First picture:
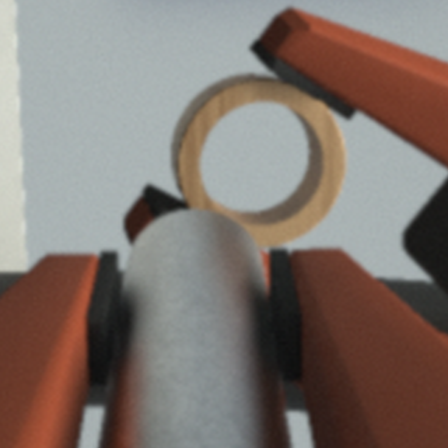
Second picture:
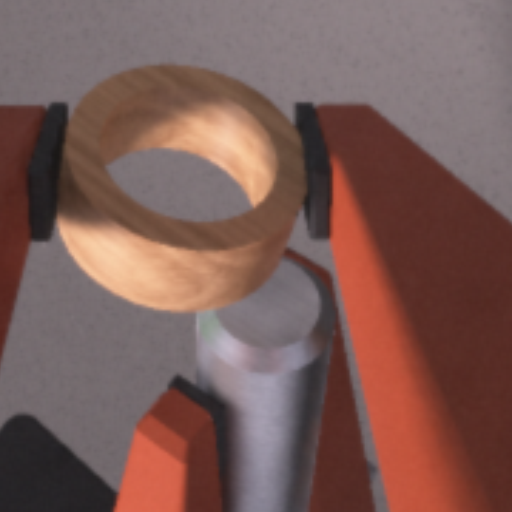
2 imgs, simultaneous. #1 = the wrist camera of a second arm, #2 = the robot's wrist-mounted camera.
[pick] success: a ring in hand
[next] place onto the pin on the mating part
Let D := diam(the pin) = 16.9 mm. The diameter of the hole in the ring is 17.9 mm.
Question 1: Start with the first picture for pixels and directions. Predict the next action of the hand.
Swing the ring's tail end 8° to the right and 7° nearer to the camera, pivoting on its leading end. Shift the ring 10 mm to the left and 6 mm further from the camera. Then slide it straight on.
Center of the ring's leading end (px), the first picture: (262, 164)
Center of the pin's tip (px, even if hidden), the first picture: (195, 267)
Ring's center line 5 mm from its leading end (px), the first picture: (256, 158)
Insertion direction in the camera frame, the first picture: [0.00, 0.28, -0.96]
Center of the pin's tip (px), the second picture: (266, 301)
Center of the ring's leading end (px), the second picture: (172, 211)
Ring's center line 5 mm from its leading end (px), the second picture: (181, 180)
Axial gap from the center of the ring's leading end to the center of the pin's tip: 22 mm
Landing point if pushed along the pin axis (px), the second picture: (175, 330)
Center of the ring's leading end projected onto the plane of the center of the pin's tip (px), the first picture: (273, 217)
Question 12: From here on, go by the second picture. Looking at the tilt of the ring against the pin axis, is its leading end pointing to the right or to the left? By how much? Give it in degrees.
11° left
